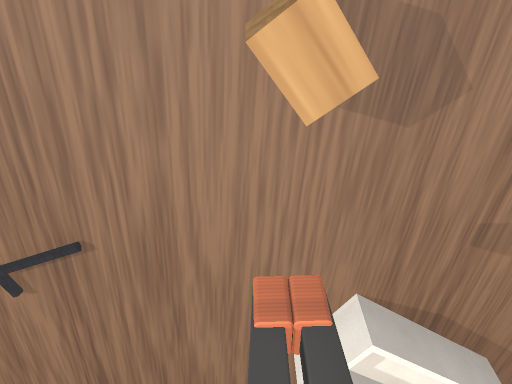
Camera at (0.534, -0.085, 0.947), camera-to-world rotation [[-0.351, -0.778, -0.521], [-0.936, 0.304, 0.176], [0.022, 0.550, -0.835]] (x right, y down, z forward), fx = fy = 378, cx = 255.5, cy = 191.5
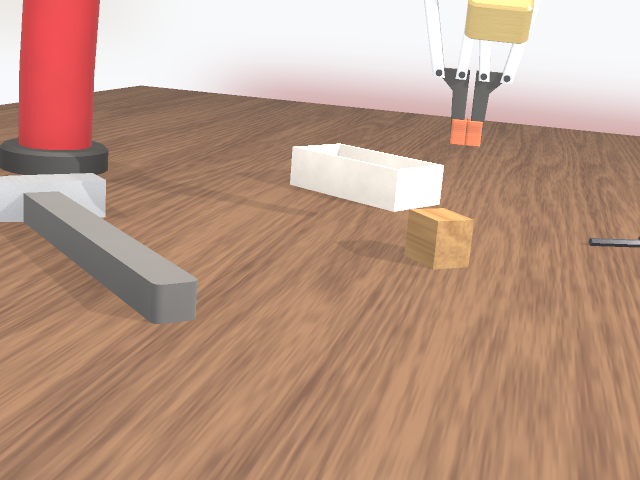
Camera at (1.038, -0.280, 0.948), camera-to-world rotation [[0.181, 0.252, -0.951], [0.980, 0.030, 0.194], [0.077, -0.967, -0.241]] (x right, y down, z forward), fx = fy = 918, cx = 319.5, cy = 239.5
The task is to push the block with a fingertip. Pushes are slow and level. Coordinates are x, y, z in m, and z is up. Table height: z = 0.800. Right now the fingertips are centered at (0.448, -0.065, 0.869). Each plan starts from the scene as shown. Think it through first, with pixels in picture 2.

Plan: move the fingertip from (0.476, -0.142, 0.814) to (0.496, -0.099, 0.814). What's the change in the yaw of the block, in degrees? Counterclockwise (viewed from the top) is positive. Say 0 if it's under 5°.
Center of mass: (438, 237)
Path: (354, 228) to (427, 238)
The line of the push goes through the center of mass.
The fingertip meets that side 42° from head-on, so it slides along it, and the force ends up left of the center of mass.
That turns it clockwise.
Answer: -16

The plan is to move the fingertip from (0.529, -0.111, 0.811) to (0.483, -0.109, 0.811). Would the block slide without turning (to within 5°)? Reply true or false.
Center of mass: (438, 237)
Path: (424, 256) to (406, 237)
Looking along the push, its line passes 0.016 m left of the center of mass.
Pushing on the left turns it clockwise.
Answer: false

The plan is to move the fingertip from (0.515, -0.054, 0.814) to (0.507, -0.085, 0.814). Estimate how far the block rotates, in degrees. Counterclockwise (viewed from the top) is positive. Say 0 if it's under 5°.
Center of mass: (438, 237)
Path: (506, 248) to (454, 244)
Looking along the push, its line passes 0.005 m left of the center of mass.
Pushing on the left turns it clockwise.
Answer: -25

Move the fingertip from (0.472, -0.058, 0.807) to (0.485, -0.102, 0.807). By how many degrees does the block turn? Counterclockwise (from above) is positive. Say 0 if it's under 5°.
Center of mass: (438, 237)
Path: (474, 242) to (418, 245)
Looking along the push, its line passes 0.016 m right of the center of mass.
Pushing on the right turns it counterclockwise.
Answer: 53

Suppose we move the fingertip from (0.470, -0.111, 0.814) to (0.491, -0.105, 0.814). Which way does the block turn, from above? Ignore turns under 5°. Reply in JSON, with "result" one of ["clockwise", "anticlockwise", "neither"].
Center of mass: (438, 237)
Path: (398, 227) to (417, 235)
Looking along the push, its line passes 0.009 m right of the center of mass.
Pushing on the right turns it counterclockwise.
Answer: {"result": "anticlockwise"}

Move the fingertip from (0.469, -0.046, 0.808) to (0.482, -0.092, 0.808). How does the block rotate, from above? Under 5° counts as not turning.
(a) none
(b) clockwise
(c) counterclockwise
Center of mass: (438, 237)
Path: (490, 238) to (431, 241)
Looking along the push, its line passes 0.016 m right of the center of mass.
Pushing on the right turns it counterclockwise.
Answer: c

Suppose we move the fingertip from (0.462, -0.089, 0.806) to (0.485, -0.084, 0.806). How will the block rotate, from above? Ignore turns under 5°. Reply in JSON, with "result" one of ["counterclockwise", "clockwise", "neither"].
Center of mass: (438, 237)
Path: (426, 237) to (443, 246)
Looking along the push, its line passes 0.012 m left of the center of mass.
Pushing on the left turns it clockwise.
Answer: {"result": "clockwise"}

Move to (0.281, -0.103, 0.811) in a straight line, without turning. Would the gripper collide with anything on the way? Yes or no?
Path of the gripper's tip: (464, 144) to (349, 178)
Height above the table: 0.069 m to 0.011 m
After 0.112 m, a finger hits the tray at (375, 165).
Answer: Yes
